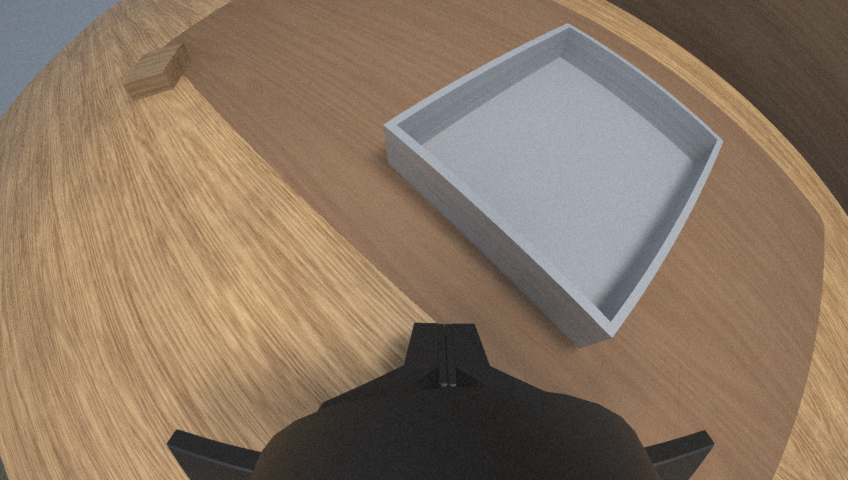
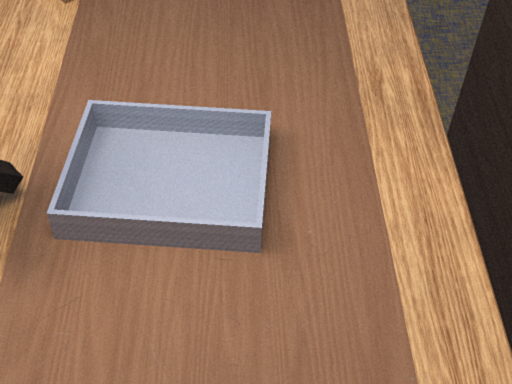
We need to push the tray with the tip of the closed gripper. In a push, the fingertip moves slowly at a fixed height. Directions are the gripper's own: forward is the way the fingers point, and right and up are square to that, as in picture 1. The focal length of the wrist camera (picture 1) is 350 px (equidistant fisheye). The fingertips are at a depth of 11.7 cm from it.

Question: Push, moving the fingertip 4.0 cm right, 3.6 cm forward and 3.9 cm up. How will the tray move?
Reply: It slides along with almost no turn.

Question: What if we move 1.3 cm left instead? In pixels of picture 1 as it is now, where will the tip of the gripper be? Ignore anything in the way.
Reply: [406, 341]

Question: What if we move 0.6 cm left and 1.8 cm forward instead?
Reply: [427, 315]

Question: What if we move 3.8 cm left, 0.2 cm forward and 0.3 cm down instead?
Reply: [338, 342]
